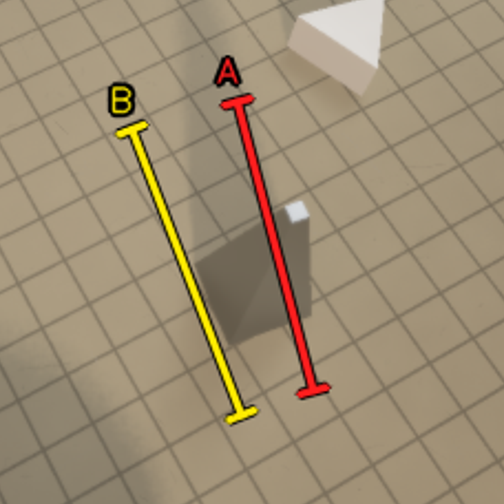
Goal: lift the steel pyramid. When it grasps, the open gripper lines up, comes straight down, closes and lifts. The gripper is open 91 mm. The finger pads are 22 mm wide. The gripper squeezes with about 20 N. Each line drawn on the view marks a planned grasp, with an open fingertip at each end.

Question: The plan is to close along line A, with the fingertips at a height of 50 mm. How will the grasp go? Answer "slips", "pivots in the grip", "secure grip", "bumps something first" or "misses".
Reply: secure grip
